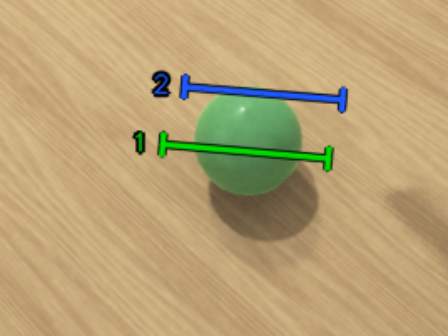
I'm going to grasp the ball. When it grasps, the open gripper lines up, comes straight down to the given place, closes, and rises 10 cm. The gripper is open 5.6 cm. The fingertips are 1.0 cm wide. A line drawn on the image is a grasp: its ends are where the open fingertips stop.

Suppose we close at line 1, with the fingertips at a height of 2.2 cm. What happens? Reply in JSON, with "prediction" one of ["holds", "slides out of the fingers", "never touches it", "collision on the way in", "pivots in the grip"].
{"prediction": "holds"}
